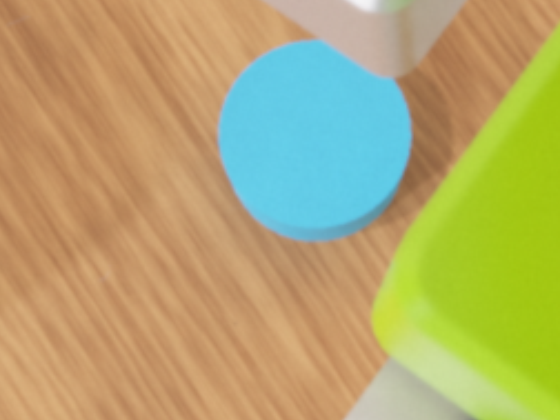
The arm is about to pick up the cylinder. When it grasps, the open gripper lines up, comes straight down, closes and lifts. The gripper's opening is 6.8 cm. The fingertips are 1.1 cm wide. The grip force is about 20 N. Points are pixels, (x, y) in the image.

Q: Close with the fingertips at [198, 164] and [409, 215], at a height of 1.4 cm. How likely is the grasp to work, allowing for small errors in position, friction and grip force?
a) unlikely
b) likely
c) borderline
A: c
